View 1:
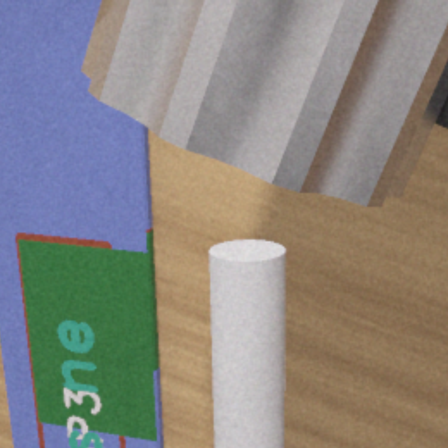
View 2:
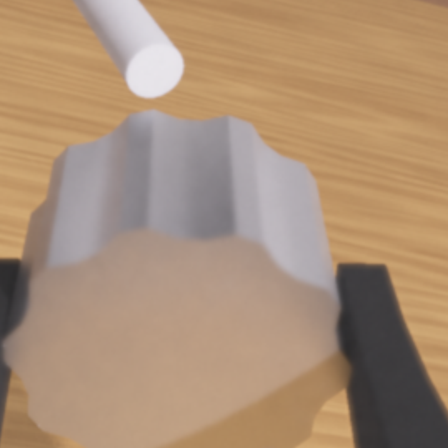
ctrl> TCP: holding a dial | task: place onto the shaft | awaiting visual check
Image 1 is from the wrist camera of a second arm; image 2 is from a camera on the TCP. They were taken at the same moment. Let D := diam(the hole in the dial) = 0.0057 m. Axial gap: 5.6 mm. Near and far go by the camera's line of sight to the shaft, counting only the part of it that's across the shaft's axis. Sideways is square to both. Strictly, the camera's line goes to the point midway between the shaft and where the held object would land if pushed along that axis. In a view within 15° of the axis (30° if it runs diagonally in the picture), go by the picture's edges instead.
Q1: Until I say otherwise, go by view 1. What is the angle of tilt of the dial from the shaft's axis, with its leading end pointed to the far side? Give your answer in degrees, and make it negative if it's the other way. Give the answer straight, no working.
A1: 1
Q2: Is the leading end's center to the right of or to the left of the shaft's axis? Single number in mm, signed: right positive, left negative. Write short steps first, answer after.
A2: Leading end at [243, 132], shaft at [247, 250]
Gap along the axis ≈ 5.6 mm
Pushed straight on, it lands at [244, 200]
Its miss has a component of 2.5 px left
Scale that way ≈ 12.86 px/mm
Offset = 2.5 / 12.86 = 0.2 mm
Final answer: -0.2
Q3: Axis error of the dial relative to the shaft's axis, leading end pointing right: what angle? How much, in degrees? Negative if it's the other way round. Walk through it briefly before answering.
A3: Leading end at [243, 132]
10 mm back along its center line: [289, 10]
If it were straight, that would be at [241, 1]
The difference has a component of 47.4 px right
At about 12.88 px/mm, that's 47.4 / 12.88 = 3.7 mm
Its rear end leans asin(3.7 / 10) = 22° that way, so its leading end points left
Final answer: -22
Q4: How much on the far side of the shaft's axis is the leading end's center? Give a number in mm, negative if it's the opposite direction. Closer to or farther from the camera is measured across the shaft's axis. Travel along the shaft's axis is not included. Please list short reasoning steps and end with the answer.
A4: View 1: leading end at [243, 132], shaft at [247, 250]
View 2: leading end at [177, 234], shaft at [155, 71]
Let g be the gap along the axis, d the offset away from view 1's camera, and s the offset to the right in view 1
s ≈ -0.2 mm
In view 1 it looks 9.5 mm out along the axis: 0.96 g + 0.28 d = 9.5
In view 2 it looks 13.7 mm out along the axis: 0.59 g + 0.7 d - 0.4 s = 13.7
Solving: g = 5.6 mm, d = 14.7 mm
Final answer: 14.7
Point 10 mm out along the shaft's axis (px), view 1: [245, 105]
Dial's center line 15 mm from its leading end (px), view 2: [176, 350]
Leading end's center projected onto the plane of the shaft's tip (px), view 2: [157, 199]
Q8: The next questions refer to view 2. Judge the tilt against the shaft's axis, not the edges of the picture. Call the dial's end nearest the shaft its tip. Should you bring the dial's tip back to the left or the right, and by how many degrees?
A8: The left, 19°
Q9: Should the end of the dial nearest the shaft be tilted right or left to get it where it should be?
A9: left
